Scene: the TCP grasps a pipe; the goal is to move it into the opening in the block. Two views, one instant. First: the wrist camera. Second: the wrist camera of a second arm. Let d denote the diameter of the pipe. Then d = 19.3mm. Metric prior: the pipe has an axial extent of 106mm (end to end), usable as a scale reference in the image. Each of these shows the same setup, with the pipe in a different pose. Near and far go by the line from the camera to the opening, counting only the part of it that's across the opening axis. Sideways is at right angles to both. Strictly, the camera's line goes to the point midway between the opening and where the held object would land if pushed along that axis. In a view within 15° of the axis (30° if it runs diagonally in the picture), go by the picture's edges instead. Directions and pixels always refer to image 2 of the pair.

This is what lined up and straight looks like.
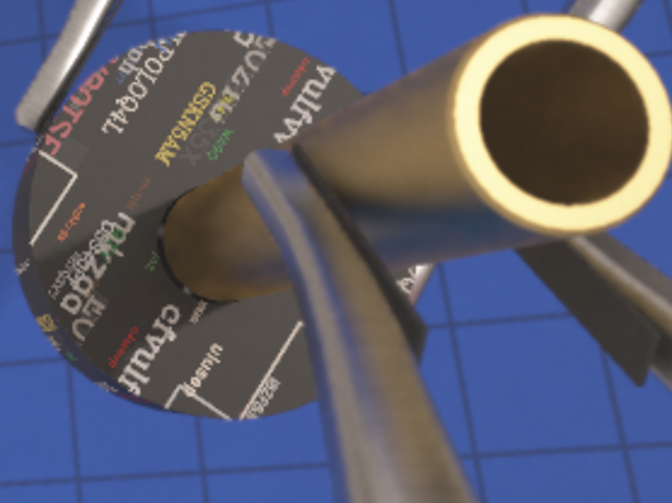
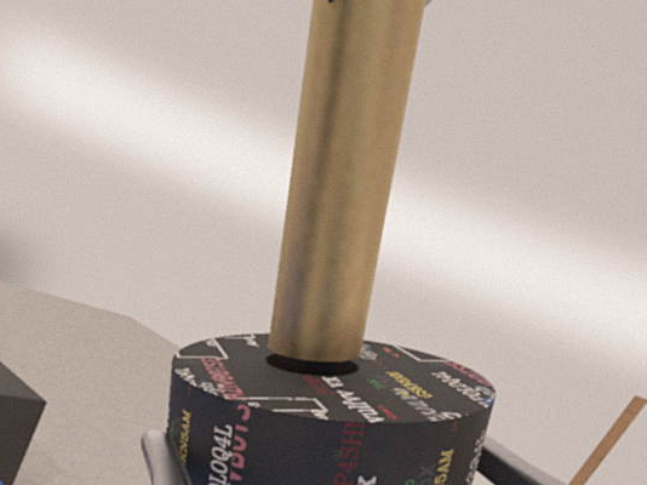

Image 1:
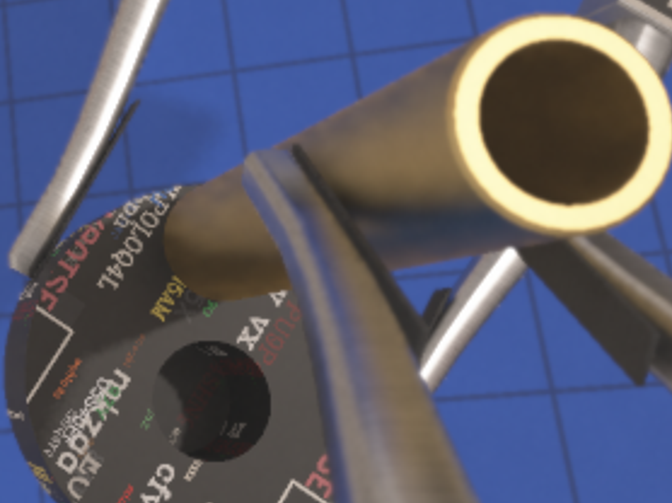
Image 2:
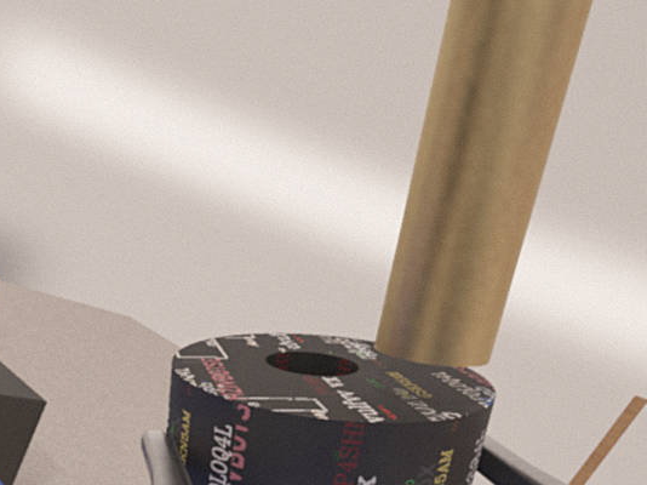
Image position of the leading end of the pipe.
(429, 353)

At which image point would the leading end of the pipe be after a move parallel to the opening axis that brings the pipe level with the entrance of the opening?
(420, 395)

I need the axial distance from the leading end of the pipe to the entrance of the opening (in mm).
8 mm

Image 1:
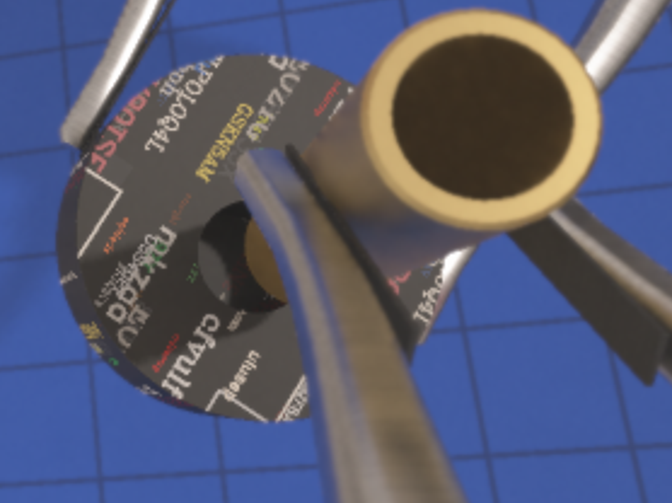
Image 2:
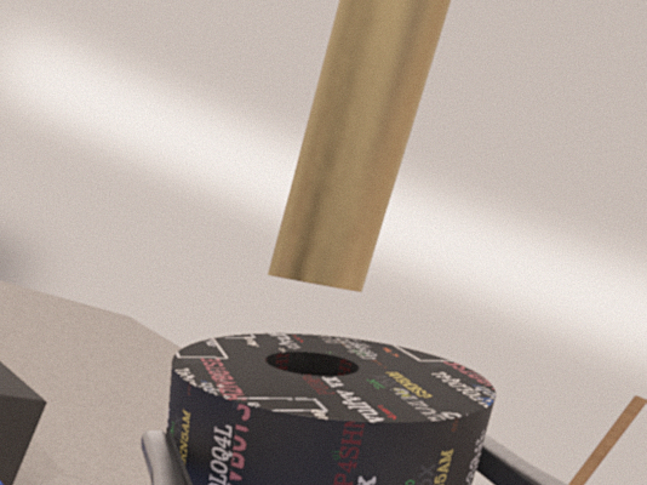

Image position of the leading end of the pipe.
(313, 283)

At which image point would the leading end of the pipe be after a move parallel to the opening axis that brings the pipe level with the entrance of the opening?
(301, 365)

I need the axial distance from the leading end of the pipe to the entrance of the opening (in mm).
18 mm

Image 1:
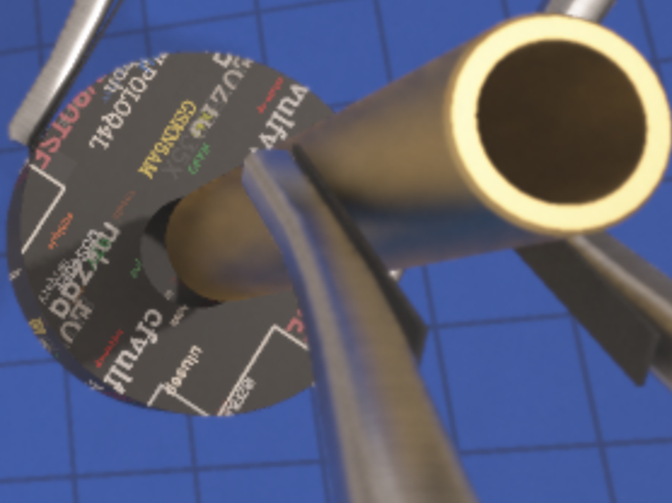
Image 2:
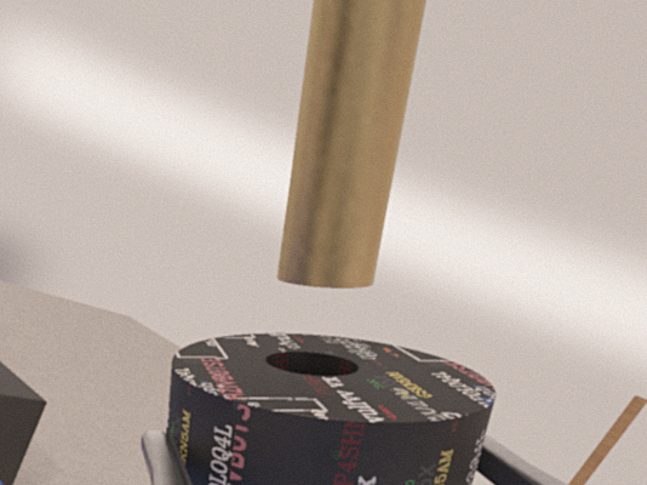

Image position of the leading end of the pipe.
(324, 280)

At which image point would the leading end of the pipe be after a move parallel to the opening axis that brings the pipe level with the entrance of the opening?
(311, 363)

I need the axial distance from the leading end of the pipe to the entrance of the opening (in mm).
18 mm

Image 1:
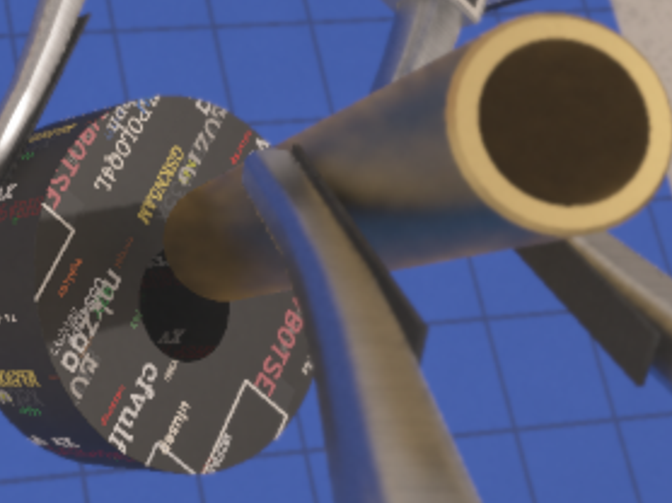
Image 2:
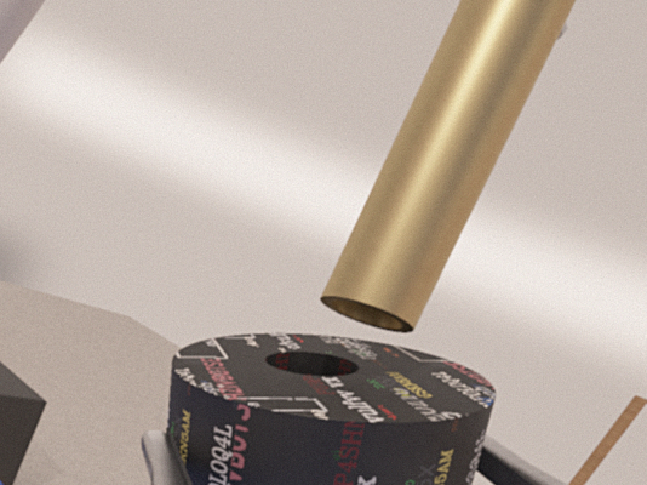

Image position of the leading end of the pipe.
(365, 314)

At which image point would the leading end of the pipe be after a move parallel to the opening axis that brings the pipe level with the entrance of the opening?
(355, 372)

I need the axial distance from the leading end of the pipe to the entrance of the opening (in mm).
12 mm

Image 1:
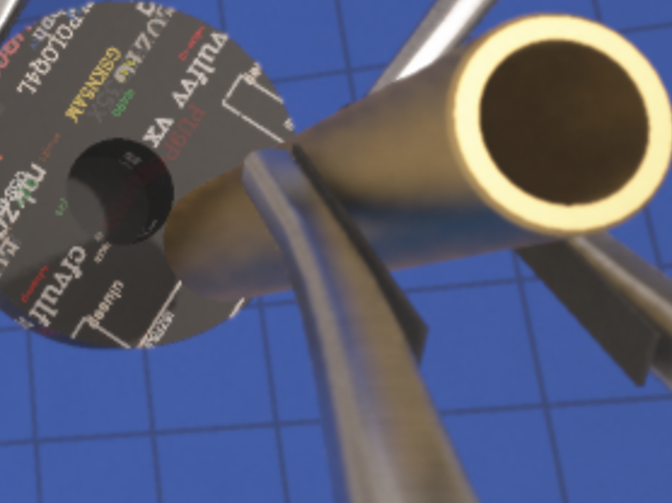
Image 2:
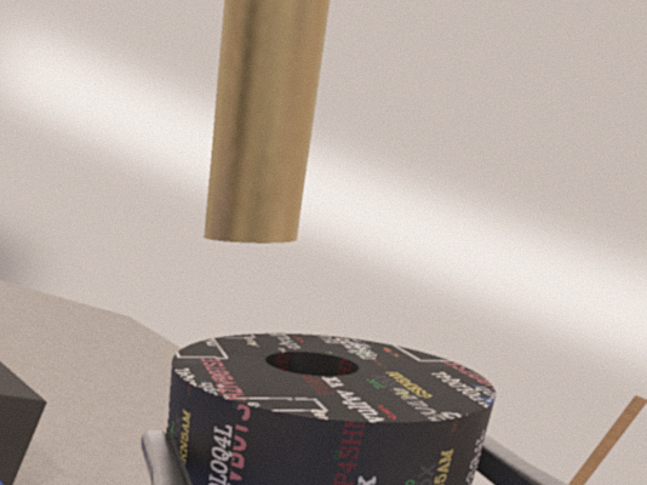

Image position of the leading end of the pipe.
(249, 238)

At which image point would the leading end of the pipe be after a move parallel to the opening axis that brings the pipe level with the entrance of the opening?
(236, 357)

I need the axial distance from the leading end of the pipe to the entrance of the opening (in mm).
26 mm
